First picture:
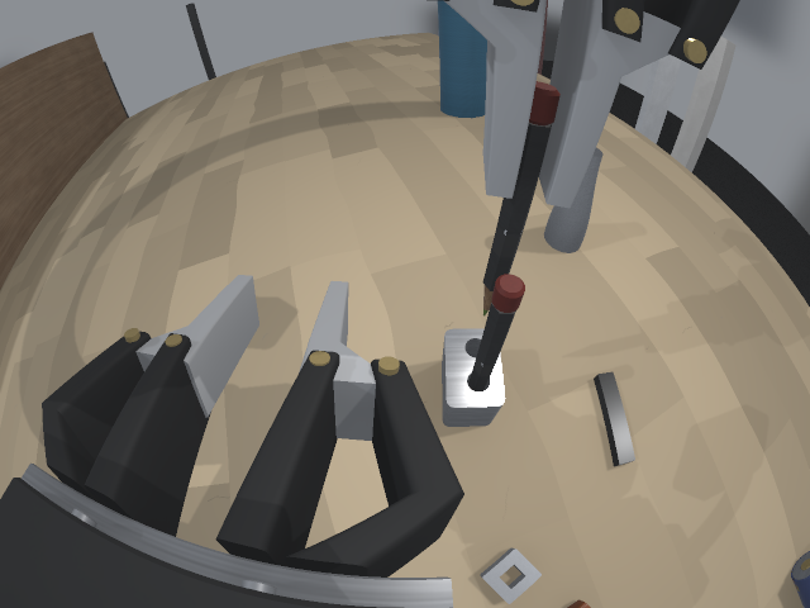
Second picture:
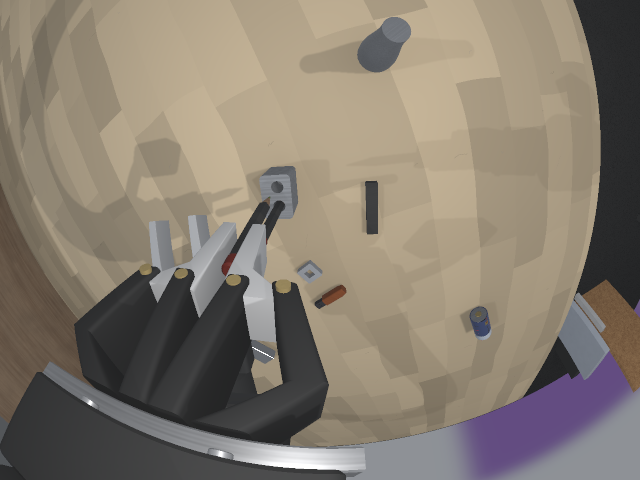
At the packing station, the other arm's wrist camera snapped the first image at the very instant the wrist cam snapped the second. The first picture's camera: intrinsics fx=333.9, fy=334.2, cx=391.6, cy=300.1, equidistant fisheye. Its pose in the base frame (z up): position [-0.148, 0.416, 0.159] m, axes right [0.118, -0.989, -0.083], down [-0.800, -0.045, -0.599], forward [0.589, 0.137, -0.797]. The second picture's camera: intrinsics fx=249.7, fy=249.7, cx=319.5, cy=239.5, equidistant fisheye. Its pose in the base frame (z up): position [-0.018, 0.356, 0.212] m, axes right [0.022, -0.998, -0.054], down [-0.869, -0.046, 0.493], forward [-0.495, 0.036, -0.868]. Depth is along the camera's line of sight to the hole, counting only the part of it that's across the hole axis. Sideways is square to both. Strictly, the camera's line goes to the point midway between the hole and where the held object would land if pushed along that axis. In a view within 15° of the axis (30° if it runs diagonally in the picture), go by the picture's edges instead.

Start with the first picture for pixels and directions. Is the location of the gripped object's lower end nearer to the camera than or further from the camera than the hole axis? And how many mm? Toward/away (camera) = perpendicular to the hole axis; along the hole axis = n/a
Further, 0.8 mm
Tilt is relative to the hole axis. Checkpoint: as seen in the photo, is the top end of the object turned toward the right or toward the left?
right
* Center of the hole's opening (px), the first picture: (476, 347)
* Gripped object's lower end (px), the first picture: (484, 315)
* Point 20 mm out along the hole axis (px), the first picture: (482, 323)
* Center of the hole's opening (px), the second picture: (277, 187)
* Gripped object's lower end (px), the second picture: (269, 196)
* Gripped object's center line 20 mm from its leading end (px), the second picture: (263, 207)
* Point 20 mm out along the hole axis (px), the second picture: (271, 195)
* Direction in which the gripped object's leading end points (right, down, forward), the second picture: [0.01, -0.50, 0.87]
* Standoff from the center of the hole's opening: 24.3 mm
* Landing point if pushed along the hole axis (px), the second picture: (277, 186)
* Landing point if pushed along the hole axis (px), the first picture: (476, 346)
